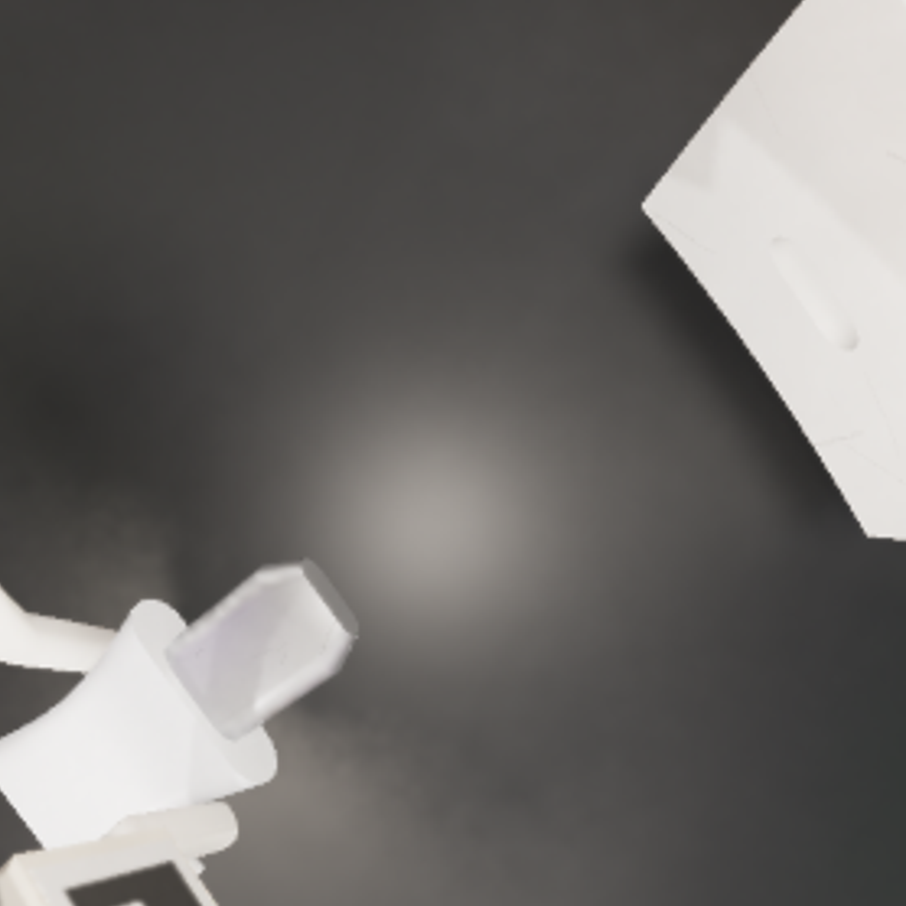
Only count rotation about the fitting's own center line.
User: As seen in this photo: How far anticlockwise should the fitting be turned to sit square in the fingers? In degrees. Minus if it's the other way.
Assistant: -17
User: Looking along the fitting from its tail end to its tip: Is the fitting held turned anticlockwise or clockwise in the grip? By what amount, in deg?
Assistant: Clockwise, 17°
